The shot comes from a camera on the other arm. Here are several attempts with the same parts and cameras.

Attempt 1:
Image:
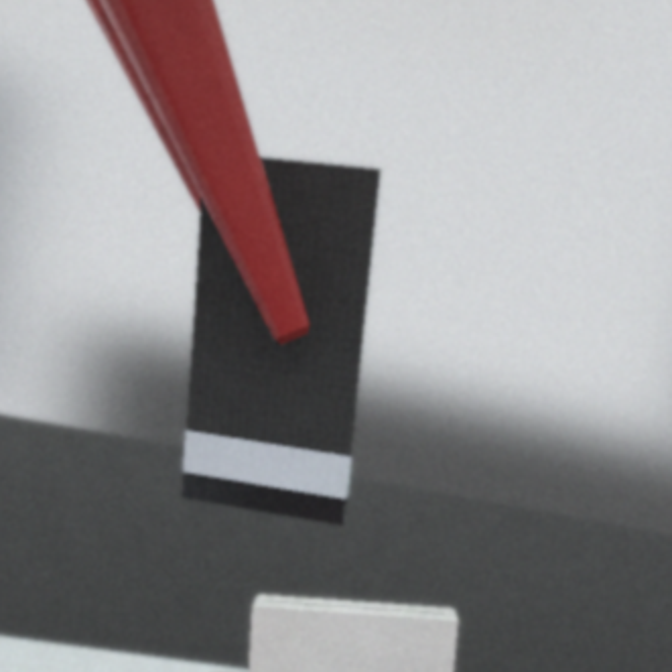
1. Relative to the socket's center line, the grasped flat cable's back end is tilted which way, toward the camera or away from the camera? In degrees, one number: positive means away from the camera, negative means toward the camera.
-5.6
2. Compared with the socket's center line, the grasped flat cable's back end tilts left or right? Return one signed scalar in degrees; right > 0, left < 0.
1.8
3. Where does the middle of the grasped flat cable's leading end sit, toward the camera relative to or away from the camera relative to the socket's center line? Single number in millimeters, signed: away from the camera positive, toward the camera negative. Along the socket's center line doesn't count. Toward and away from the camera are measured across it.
4
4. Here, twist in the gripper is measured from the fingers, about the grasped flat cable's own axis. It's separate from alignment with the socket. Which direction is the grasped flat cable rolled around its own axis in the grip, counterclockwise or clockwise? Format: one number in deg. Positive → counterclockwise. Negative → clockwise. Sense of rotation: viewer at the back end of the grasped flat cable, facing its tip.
-24.6

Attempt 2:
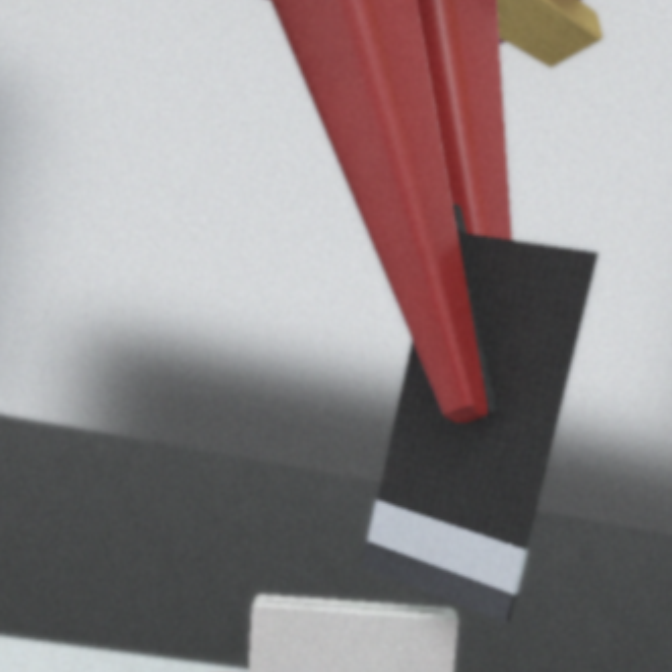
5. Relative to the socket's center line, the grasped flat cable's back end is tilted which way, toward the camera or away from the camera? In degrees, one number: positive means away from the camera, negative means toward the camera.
-0.5
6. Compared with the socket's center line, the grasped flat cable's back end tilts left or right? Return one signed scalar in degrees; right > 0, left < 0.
7.7
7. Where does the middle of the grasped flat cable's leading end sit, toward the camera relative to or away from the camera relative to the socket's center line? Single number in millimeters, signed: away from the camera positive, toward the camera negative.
-5
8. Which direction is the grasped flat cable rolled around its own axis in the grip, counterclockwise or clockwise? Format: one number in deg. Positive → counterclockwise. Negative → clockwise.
-0.1

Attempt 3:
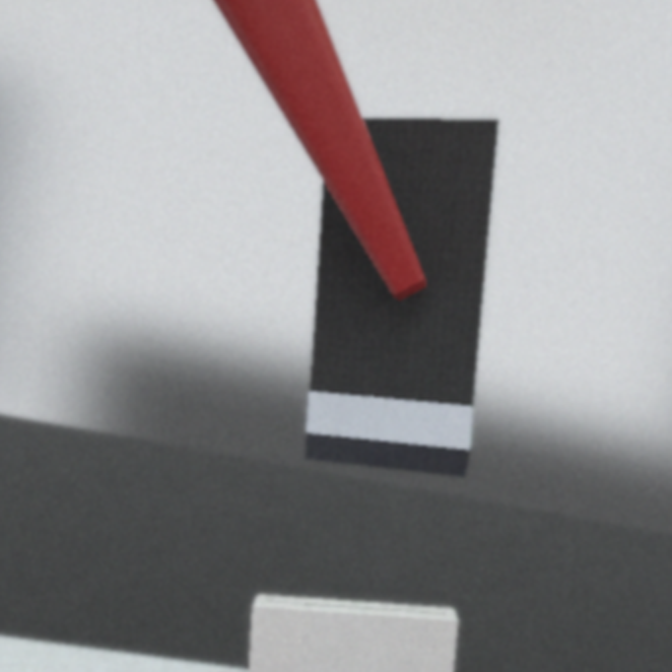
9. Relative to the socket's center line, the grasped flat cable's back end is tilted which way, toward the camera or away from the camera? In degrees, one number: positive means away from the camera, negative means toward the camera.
0.0
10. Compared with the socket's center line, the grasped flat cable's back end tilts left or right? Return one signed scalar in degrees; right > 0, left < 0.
0.0
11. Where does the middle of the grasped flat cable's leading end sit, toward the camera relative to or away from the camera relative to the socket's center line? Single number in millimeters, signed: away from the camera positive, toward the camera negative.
5
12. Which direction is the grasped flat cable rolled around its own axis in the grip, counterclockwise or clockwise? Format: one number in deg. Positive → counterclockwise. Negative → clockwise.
-18.8

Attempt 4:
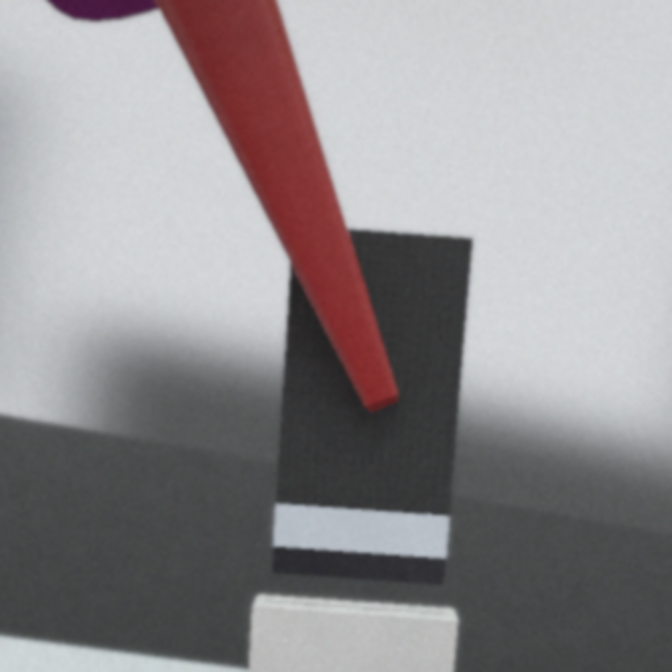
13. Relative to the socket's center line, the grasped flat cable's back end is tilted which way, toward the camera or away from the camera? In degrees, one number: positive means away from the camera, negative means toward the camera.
0.0
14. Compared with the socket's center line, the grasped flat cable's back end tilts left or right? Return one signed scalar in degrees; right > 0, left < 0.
0.0
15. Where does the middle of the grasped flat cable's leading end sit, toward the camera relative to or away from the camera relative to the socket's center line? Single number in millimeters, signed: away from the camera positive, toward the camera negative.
0
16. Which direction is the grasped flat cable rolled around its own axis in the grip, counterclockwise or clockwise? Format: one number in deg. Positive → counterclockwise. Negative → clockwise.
0.0

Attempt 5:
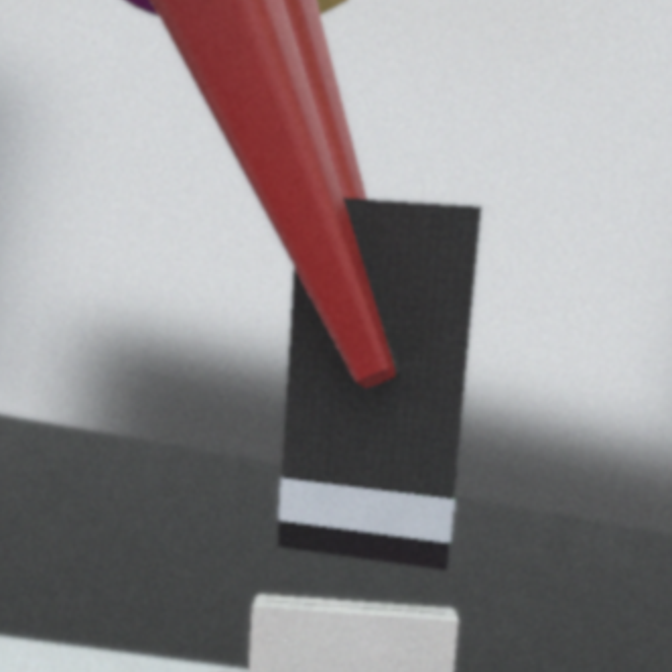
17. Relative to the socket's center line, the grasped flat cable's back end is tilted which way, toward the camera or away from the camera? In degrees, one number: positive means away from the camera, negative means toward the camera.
-3.7
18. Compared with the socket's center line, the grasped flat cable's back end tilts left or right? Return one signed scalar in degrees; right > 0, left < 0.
0.1
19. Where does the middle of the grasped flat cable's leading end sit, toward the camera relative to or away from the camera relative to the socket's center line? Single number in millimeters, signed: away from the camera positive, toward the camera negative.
-2
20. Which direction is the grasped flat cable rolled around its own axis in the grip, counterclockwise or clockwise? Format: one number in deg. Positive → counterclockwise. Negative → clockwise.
0.0

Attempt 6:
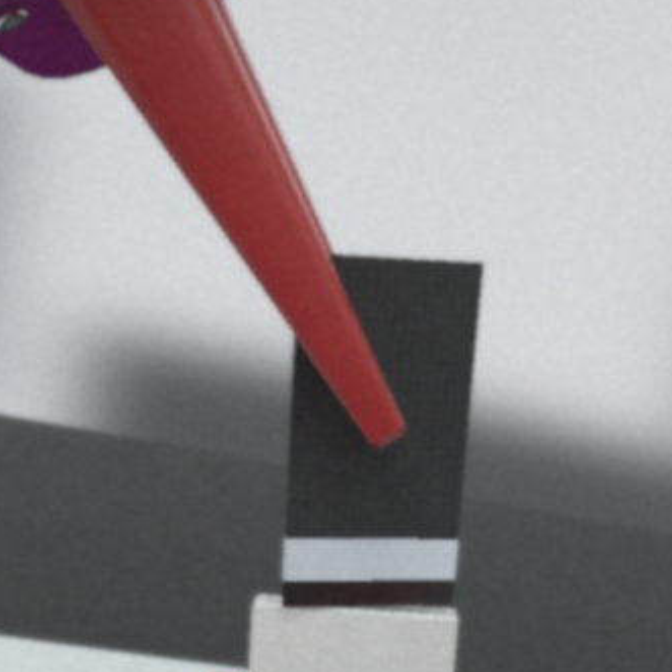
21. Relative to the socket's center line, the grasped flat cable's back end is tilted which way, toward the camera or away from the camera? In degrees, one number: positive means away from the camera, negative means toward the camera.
-7.1
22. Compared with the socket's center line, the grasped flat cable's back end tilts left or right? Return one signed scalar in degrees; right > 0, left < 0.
-0.3
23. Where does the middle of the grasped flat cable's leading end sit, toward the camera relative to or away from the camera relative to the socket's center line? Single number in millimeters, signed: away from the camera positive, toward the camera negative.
-1
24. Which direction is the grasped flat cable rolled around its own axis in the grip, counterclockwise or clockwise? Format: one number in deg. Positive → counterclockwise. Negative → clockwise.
14.0

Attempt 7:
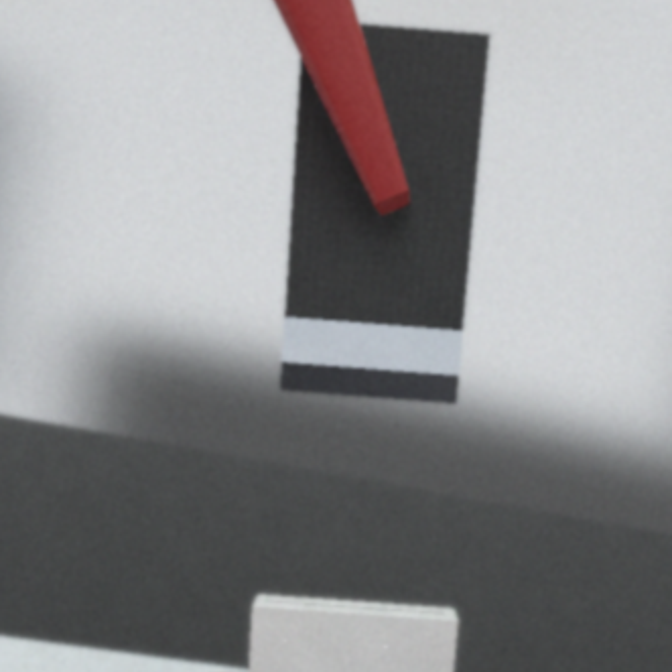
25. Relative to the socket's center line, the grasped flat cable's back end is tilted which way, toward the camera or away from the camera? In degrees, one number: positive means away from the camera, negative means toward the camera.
0.0
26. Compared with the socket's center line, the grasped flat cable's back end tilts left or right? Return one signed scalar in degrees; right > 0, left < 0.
0.2
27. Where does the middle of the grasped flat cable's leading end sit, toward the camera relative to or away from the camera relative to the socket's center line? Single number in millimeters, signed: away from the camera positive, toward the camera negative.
0
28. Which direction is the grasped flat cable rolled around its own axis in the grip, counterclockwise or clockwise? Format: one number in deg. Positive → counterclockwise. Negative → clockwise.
3.2

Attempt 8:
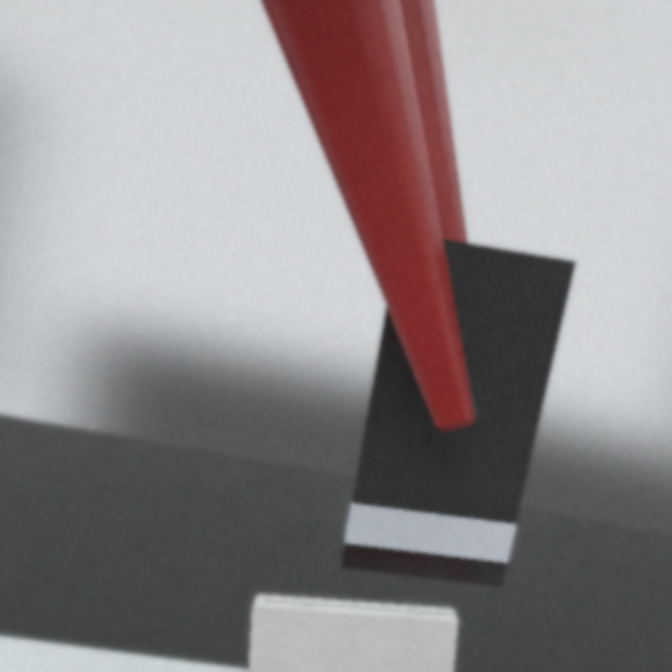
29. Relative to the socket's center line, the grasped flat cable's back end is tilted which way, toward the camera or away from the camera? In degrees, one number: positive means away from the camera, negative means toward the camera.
-8.9
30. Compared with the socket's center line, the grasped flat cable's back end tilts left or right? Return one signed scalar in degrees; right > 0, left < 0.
6.0
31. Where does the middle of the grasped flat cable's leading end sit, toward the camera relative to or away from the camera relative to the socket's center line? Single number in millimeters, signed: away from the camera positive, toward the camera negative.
6
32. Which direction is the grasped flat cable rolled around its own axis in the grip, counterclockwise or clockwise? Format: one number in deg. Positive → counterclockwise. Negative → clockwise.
21.5
